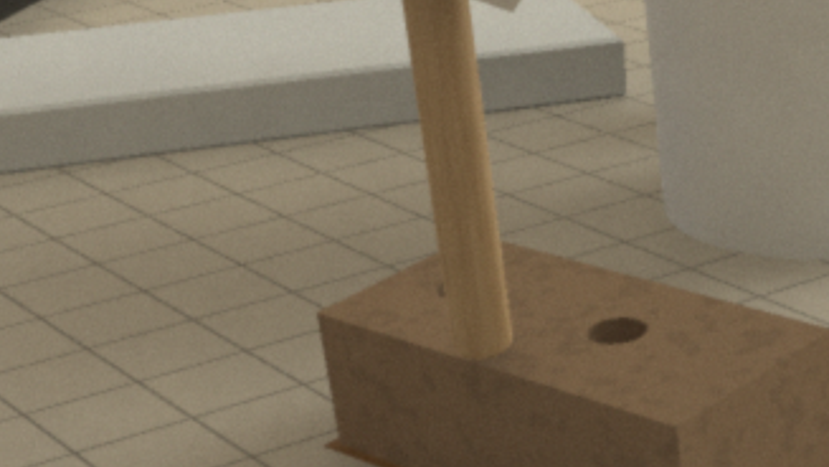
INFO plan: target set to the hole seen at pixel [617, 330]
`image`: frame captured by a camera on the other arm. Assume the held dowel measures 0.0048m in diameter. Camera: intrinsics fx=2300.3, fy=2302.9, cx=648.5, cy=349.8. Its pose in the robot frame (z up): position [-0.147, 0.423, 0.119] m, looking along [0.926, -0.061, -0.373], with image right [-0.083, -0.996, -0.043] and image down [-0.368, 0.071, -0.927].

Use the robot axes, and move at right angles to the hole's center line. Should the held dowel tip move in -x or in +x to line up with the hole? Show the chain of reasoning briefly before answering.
Move right ≈ 10.8 mm, along [0.00, -1.00, 0.06]
Move away from the camera ≈ 2.9 mm, along [1.00, 0.01, 0.06]
x: 10.8 × 0.0 + 2.9 × 1.0 = 2.9 mm
Final answer: +x
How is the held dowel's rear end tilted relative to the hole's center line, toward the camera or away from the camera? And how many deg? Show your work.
Tip at (483, 346)
20 mm back along its center line: (452, 122)
If it were straight, that would be at (448, 109)
The difference has a component of 11.3 px toward the camera
At about 4.38 px/mm, that's 11.3 / 4.38 = 2.6 mm
Its rear end leans asin(2.6 / 20) = 7° that way, so its tip points away from the camera
Final answer: toward, 7°
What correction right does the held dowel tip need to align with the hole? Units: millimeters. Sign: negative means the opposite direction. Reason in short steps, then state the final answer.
Tip at (483, 346), hole at (617, 330)
Gap along the axis ≈ 1.6 mm
Pushed straight in, it lands at (485, 363)
Its miss has a component of 134.7 px left
Scale that way ≈ 12.43 px/mm
Offset = 134.7 / 12.43 = 10.8 mm
Final answer: 10.8
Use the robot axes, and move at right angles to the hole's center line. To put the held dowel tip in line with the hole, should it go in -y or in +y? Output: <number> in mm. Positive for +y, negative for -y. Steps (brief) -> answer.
Move right ≈ 10.8 mm, along [0.00, -1.00, 0.06]
Move away from the camera ≈ 2.9 mm, along [1.00, 0.01, 0.06]
y: 10.8 × -1.0 + 2.9 × 0.01 = -10.8 mm
Final answer: -10.8
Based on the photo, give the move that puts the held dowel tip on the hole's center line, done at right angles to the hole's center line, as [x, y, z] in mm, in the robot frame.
[3.0, -10.8, 0.8]
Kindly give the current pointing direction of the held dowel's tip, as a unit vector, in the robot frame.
[0.19, -0.05, -0.98]
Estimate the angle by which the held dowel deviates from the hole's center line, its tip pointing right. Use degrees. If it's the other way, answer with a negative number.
-1
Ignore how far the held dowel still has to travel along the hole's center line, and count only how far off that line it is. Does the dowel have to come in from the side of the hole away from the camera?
No
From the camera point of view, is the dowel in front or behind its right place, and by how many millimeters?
In front, 2.9 mm
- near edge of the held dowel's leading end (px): (484, 359)
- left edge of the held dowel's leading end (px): (458, 349)
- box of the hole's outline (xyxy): [586, 317, 647, 344]
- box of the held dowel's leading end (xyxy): [458, 332, 507, 359]
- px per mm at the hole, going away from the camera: 5.2
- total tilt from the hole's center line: 7°
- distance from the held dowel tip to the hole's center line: 11.2 mm
